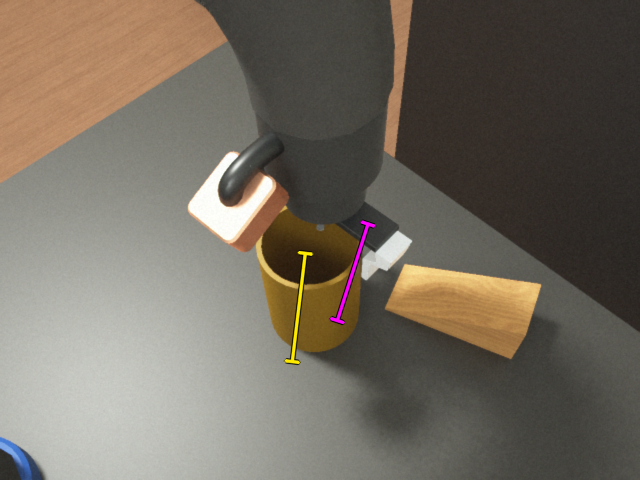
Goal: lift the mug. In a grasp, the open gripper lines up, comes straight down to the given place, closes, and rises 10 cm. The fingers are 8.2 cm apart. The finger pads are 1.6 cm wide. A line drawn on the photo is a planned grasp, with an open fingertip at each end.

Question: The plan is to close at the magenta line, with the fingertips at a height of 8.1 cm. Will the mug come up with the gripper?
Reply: No.

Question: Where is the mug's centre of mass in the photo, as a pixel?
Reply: (315, 276)
